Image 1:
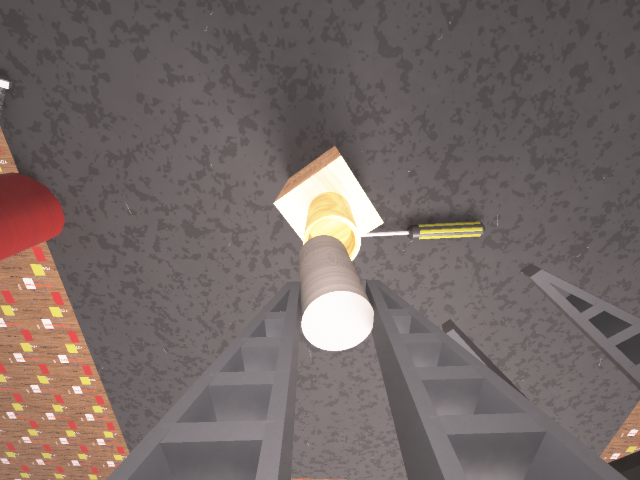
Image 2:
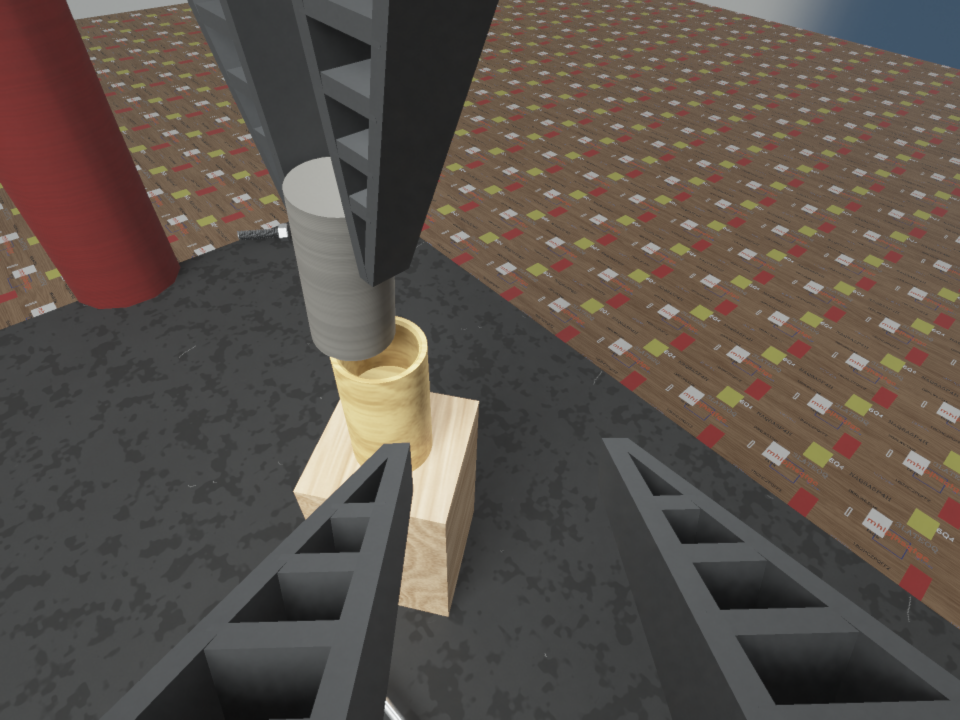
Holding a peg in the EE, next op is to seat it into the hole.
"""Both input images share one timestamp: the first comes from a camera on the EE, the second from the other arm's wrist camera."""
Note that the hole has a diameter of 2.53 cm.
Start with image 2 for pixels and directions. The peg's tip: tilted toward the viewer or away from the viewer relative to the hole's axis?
Away

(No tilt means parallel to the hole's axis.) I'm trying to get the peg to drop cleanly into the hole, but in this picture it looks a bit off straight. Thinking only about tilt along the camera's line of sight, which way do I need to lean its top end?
Away from the camera

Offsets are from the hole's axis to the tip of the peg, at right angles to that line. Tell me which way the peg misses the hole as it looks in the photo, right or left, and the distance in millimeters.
Left, 7 millimeters

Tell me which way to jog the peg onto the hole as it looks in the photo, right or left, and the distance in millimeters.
Right, 7 millimeters

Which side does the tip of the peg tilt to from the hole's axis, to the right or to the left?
Left

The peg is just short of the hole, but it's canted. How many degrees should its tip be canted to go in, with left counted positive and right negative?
-3°
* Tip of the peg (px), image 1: (323, 257)
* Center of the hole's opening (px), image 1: (331, 243)
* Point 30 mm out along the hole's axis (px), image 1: (334, 271)
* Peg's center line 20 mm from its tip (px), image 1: (327, 277)
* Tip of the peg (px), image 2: (353, 329)
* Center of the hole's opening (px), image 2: (378, 347)
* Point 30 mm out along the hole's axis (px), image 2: (367, 270)
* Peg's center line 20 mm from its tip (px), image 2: (348, 280)
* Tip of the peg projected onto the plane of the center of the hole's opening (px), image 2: (357, 346)
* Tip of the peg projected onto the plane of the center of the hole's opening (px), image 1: (323, 251)

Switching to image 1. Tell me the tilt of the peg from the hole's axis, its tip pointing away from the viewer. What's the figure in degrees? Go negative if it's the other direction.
0

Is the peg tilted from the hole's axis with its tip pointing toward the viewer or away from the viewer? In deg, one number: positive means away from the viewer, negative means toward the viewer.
0
